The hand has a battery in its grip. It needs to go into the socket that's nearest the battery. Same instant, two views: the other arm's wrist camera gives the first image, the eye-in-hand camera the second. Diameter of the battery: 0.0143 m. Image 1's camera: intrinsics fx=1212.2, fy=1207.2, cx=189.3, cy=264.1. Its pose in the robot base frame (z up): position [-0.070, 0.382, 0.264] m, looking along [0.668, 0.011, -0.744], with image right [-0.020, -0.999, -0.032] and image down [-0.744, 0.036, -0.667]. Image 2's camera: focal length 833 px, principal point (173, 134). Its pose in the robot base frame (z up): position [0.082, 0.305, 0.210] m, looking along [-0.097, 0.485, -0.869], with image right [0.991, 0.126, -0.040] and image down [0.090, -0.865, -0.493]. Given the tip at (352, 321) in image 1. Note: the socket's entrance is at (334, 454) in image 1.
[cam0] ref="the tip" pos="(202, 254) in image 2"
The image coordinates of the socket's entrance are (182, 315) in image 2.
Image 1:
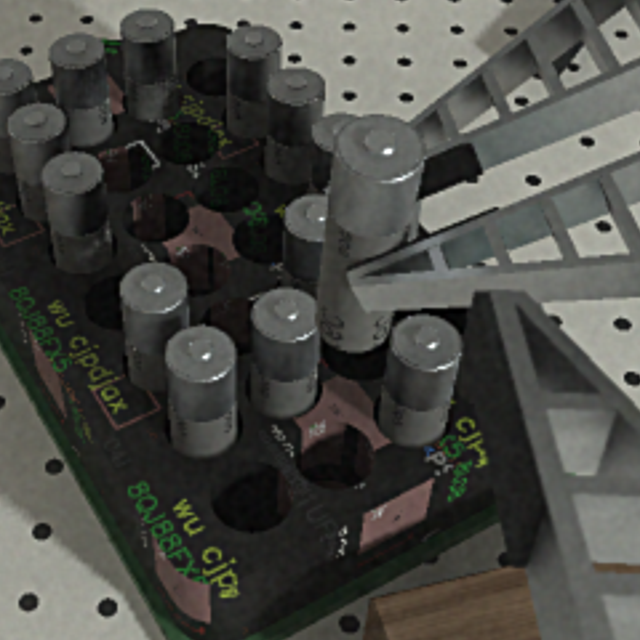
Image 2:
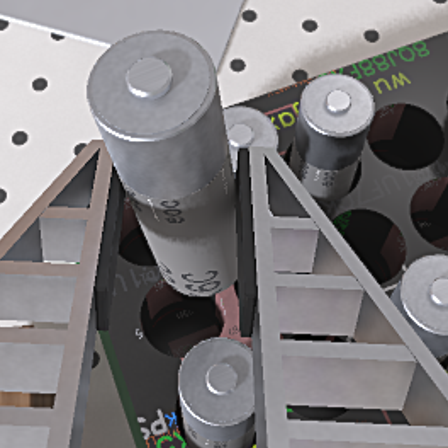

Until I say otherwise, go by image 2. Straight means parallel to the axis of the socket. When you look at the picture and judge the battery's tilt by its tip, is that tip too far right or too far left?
The tip is too far right.
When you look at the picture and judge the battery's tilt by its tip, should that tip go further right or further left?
The tip should go further left.
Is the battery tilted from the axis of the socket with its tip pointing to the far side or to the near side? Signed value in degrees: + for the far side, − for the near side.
-0.6
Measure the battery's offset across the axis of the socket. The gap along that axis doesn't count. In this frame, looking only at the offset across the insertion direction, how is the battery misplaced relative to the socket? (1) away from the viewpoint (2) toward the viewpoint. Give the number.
2
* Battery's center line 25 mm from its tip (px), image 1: (365, 242)
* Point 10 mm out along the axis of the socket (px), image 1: (336, 427)
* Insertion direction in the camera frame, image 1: [0.03, 0.67, 0.74]
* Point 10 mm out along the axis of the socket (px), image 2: (180, 299)
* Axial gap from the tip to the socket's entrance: 39.0 mm
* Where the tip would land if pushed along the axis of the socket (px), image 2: (204, 326)
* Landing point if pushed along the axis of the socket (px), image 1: (340, 436)
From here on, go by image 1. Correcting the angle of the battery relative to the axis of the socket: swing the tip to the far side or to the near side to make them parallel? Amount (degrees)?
5.6 deg to the near side
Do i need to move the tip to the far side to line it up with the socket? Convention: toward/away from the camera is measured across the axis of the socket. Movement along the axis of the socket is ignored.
No
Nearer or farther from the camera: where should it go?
nearer
